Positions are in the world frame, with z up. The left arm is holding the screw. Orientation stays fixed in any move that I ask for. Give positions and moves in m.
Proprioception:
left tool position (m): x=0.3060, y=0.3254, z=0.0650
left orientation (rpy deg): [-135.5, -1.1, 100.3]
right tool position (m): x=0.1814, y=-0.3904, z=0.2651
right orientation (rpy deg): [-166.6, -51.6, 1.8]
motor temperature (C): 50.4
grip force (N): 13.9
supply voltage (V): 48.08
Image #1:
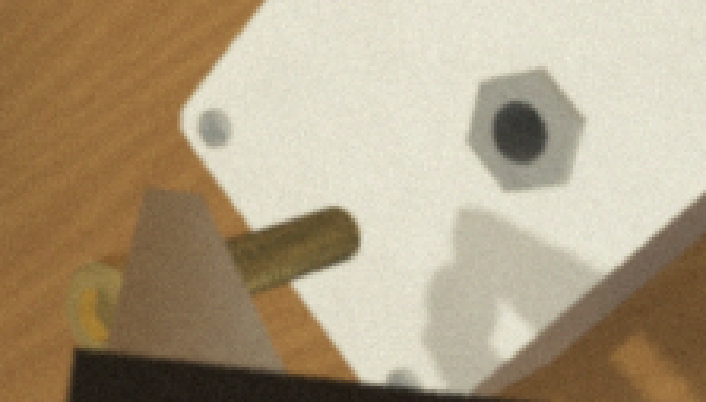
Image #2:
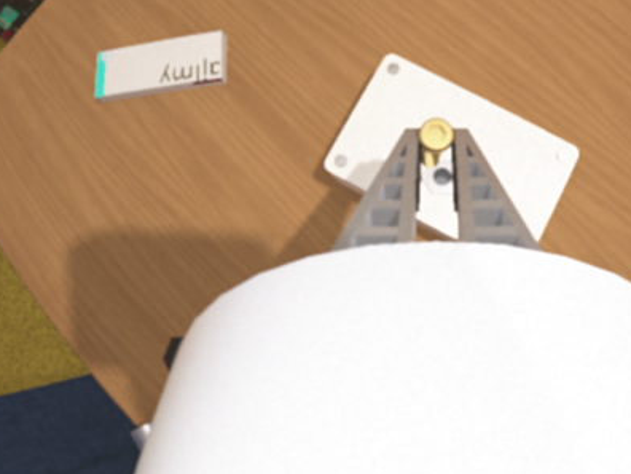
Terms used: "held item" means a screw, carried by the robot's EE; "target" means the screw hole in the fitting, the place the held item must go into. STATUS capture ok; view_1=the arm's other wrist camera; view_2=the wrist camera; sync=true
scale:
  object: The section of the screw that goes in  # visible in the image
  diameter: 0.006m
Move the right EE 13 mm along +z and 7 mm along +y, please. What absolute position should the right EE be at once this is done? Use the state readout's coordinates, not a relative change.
x=0.1814, y=-0.3834, z=0.2781
